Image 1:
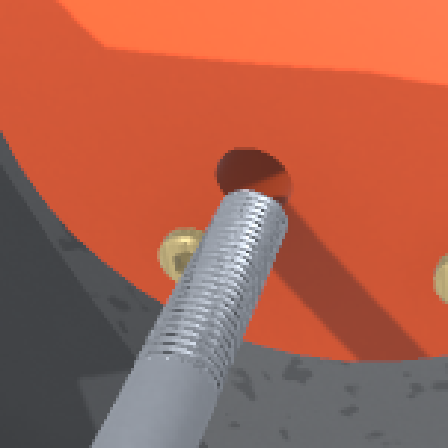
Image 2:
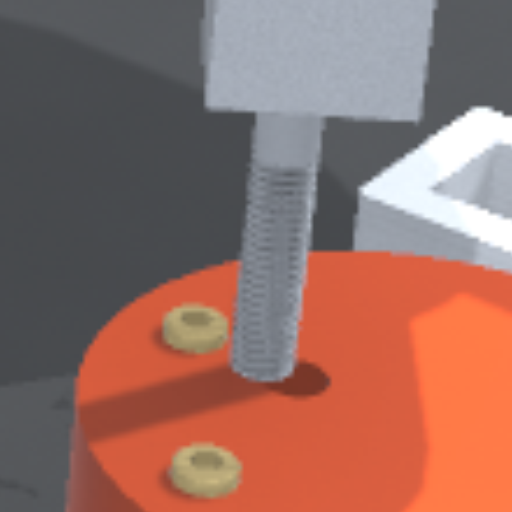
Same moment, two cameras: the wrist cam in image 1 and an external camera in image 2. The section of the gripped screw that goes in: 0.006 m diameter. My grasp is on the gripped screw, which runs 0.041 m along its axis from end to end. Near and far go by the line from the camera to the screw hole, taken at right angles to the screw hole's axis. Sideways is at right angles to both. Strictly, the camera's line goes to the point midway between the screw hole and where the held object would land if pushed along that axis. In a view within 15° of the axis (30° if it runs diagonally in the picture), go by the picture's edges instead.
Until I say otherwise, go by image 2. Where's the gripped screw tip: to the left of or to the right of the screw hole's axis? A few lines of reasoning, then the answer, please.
Tip at [261, 365], screw hole at [294, 378]
Gap along the axis ≈ 1.1 mm
Pushed straight in, it lands at [260, 375]
Its miss has a component of 33.8 px to the left
Scale that way ≈ 11.2 px/mm
Offset = 33.8 / 11.2 = 3.0 mm
Final answer: Left
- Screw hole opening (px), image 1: [253, 180]
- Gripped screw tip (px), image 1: [253, 216]
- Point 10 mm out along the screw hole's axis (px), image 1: [220, 247]
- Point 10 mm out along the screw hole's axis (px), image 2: [305, 283]
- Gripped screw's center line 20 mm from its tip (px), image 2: [283, 172]
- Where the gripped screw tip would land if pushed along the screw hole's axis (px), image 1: [256, 210]
